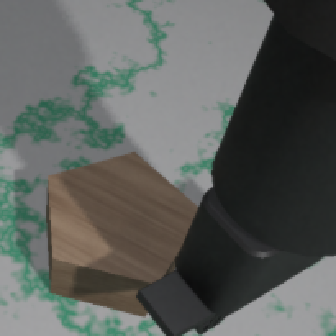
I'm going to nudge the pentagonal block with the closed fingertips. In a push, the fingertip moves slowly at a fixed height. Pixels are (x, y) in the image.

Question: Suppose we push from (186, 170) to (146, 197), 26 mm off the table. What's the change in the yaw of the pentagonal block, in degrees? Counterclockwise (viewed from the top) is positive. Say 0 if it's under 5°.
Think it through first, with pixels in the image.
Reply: In the image, it goes mostly left.
The center of mass is at (114, 233). Projected to the push's height, it's at (116, 223).
The push's line passes through the center of mass.
Pushing left, through the center of mass, slides it with almost no turn.
Answer: 0
